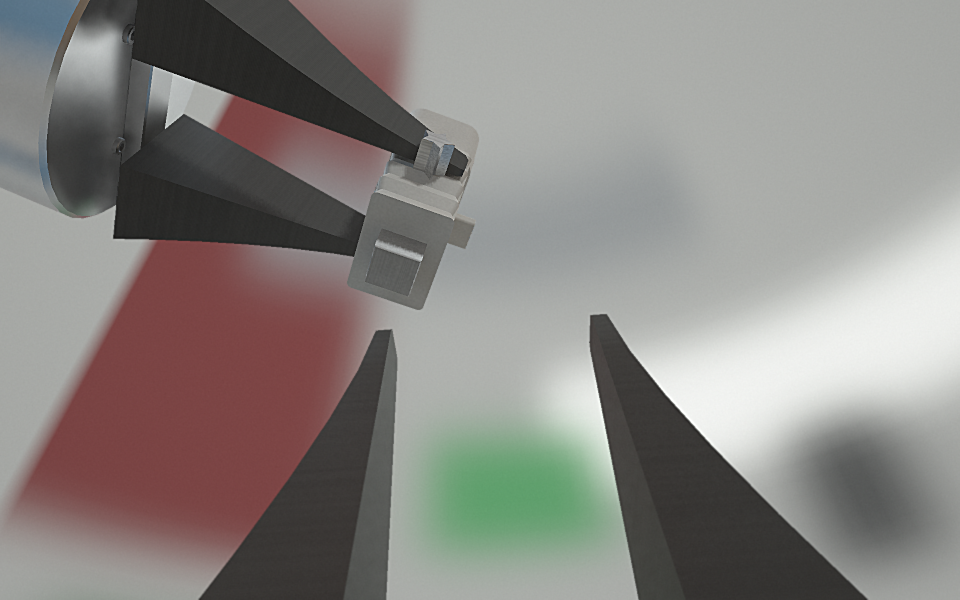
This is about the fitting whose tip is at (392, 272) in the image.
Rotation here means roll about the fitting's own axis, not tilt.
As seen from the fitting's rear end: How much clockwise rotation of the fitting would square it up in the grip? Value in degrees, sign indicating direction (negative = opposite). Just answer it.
-4
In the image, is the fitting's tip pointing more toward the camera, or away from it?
toward
